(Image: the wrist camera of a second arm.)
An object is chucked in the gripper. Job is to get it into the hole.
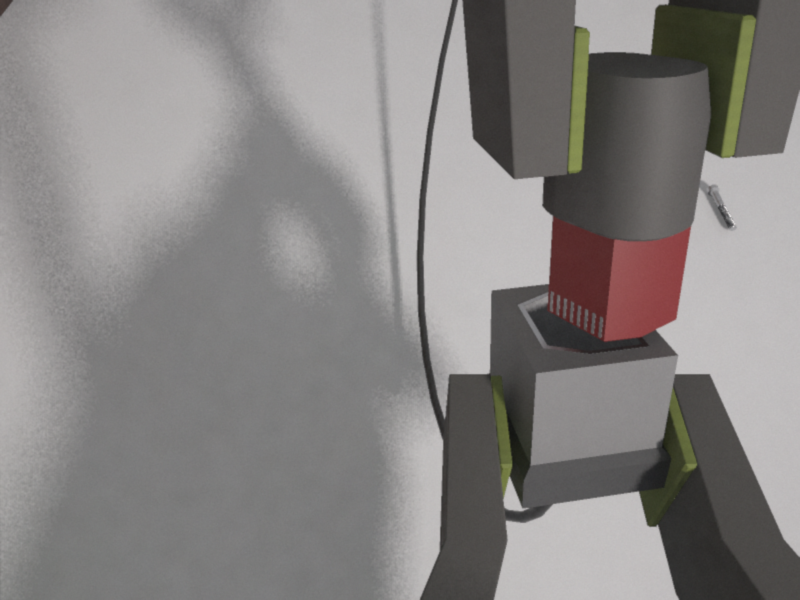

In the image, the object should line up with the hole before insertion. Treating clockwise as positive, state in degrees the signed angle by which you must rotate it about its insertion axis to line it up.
+25°

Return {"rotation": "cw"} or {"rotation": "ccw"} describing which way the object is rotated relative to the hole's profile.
{"rotation": "ccw"}

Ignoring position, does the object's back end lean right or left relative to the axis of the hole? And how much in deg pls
Left, 1°

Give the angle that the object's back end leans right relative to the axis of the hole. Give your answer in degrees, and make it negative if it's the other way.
-1

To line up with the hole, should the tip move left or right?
Left

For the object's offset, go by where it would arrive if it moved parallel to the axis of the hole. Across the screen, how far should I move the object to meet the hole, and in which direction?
4 mm to the left
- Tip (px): (604, 313)
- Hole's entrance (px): (576, 320)
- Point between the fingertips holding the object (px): (615, 145)
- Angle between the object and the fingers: 2°
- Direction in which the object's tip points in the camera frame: [0.05, 0.88, 0.48]
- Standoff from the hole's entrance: 2 mm
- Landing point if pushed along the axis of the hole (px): (603, 323)
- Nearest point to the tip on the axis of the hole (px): (577, 309)
